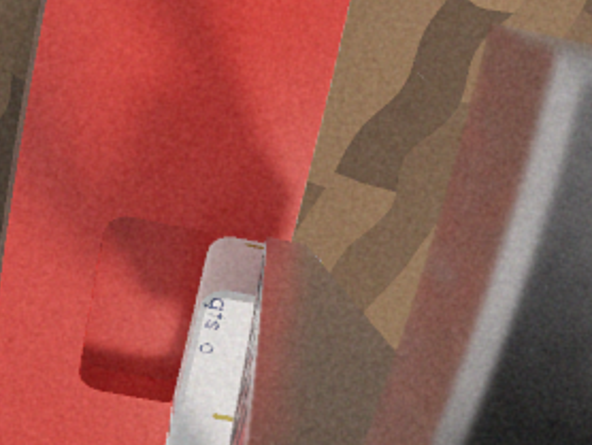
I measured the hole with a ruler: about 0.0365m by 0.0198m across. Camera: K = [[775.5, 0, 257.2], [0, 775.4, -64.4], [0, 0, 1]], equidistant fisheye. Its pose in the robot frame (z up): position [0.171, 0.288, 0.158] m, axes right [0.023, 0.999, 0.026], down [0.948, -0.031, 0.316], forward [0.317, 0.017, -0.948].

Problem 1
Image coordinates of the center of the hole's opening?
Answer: (146, 315)
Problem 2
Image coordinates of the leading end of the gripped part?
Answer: (246, 336)
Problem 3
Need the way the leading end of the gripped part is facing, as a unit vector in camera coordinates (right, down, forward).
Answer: [0.00, -0.01, 1.00]
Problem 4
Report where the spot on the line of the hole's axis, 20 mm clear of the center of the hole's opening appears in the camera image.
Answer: (142, 378)
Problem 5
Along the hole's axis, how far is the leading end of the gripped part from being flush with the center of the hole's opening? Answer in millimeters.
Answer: 9.2 mm
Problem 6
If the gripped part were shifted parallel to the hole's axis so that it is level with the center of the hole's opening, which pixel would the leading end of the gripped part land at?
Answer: (242, 310)
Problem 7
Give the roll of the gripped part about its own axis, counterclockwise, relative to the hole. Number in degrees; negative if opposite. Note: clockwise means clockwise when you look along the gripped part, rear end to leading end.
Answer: 0
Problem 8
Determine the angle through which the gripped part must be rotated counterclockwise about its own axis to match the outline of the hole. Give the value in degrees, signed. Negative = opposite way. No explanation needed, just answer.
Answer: 0
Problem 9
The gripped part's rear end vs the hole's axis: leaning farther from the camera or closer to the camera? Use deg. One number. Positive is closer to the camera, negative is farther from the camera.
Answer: 1
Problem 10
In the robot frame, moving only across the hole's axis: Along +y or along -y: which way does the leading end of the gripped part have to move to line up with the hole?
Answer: -y
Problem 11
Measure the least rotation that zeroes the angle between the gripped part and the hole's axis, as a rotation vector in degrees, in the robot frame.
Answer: [-5, 1, -2]
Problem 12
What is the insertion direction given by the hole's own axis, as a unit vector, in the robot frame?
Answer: [0.28, -0.08, -0.96]
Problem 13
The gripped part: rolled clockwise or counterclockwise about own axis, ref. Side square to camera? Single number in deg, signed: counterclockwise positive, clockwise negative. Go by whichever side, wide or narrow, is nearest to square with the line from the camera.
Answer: -11
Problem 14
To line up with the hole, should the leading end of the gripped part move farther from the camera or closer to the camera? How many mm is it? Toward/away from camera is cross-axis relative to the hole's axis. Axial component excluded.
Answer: 0.6 mm farther
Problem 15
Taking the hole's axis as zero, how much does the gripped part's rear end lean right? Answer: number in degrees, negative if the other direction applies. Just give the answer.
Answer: -5
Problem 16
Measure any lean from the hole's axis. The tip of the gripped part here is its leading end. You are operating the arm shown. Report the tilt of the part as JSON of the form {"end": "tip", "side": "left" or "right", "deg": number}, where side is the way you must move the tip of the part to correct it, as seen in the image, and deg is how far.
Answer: {"end": "tip", "side": "left", "deg": 5}
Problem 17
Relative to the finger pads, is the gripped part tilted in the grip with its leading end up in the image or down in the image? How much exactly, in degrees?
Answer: Hard to tell from this view: probably between 18° up and 11° down. I'd look again from closer, or from another side.
